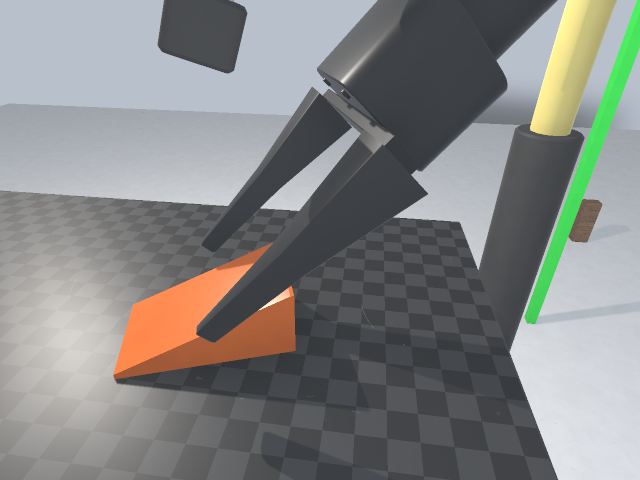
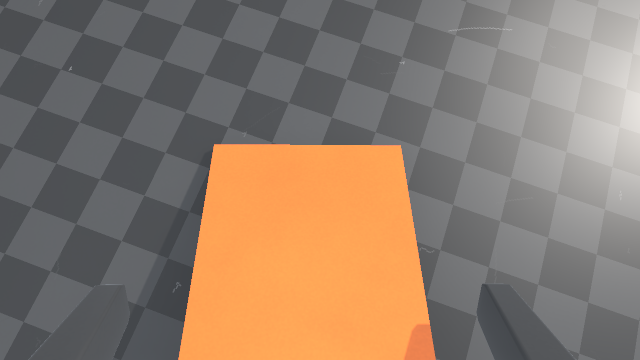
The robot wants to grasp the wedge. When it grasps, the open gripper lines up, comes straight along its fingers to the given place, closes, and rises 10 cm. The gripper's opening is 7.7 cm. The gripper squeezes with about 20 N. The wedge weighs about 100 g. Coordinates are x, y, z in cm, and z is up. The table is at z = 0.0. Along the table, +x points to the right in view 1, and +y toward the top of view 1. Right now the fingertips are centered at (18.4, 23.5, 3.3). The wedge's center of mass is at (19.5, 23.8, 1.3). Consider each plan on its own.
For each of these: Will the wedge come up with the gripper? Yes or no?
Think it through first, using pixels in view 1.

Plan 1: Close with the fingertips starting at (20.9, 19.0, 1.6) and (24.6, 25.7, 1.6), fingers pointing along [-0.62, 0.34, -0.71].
Open fingertips: (238, 369) and (316, 285)
Their height above the table: 1.6 cm
Way in: clear.
The fingers overlap it by 1.8 cm from their tips.
They meet a corner or a slope.
That's too steep for friction to hold.
Answer: No

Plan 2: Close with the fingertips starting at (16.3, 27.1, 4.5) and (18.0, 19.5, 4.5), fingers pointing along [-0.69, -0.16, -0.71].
Open fingertips: (183, 233) and (171, 314)
Their height above the table: 4.5 cm
Way in: clear.
Between the pads: nothing. They close 2.3 cm to the side of it.
Answer: No
